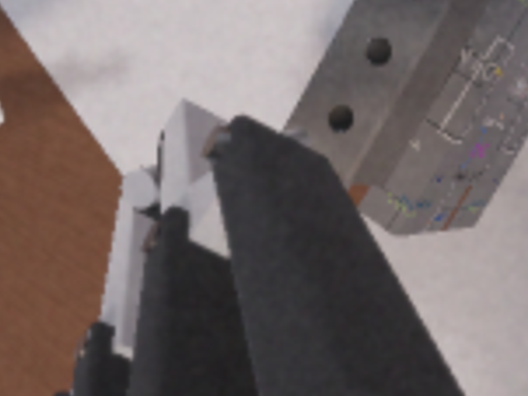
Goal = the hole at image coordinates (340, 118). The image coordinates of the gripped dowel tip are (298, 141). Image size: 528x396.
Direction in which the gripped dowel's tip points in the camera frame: [0.45, -0.05, 0.89]
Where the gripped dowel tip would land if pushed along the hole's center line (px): (343, 147)
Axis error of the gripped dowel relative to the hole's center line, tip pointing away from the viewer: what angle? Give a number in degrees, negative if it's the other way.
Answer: 8
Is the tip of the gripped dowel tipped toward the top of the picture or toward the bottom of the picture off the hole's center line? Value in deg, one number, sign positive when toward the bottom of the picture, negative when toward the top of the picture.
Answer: -8
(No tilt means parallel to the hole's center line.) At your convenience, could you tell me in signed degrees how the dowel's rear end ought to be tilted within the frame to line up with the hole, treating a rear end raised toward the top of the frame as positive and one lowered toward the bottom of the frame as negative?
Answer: +8°
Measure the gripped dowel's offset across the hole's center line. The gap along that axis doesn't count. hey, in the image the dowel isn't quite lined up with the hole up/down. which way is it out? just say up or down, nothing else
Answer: down
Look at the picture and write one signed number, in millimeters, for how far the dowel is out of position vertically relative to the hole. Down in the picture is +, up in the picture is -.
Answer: +7.3 mm
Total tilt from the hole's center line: 11°
